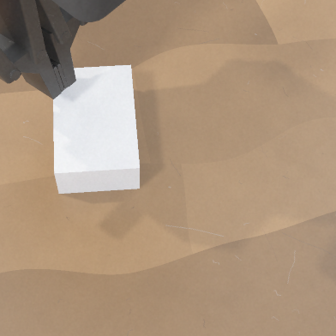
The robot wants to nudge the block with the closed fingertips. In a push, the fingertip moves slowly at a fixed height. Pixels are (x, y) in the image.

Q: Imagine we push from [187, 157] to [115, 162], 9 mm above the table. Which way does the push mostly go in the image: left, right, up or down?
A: left

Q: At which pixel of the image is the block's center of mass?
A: [95, 128]

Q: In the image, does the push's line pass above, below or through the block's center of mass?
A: Below it

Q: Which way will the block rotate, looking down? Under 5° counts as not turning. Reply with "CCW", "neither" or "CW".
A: CW
